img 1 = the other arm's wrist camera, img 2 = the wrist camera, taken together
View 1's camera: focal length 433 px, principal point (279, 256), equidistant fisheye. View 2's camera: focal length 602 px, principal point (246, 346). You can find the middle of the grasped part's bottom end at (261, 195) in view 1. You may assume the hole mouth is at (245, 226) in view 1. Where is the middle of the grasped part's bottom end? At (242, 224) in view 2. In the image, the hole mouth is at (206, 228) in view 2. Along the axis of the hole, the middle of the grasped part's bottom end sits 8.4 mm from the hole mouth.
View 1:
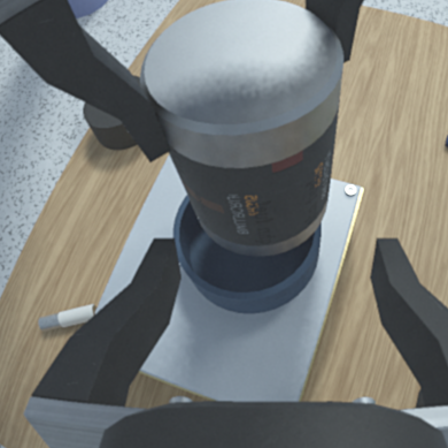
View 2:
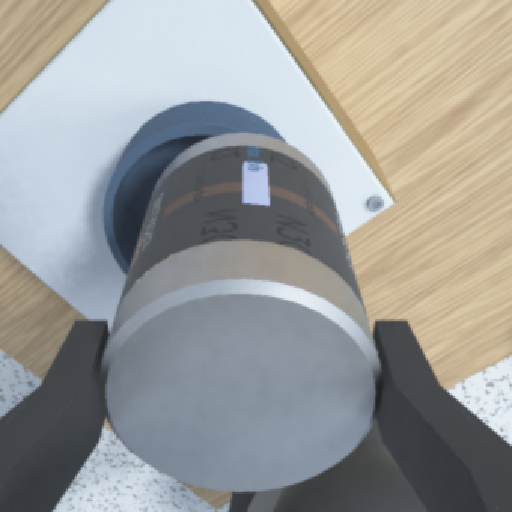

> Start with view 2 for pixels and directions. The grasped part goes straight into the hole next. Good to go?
Not yet. Move the grasped part 12.5 mm left and 6.6 mm to the far side. Then guide it straight in.
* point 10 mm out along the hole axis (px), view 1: (243, 216)
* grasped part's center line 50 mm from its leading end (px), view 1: (251, 129)
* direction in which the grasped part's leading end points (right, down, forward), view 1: [0.04, 0.37, 0.93]
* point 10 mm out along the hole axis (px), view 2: (204, 241)
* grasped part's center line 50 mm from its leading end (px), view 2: (241, 307)
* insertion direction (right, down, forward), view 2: [0.00, -0.61, 0.79]
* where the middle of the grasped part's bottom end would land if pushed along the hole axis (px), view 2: (242, 213)
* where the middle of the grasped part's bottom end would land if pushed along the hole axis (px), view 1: (262, 204)
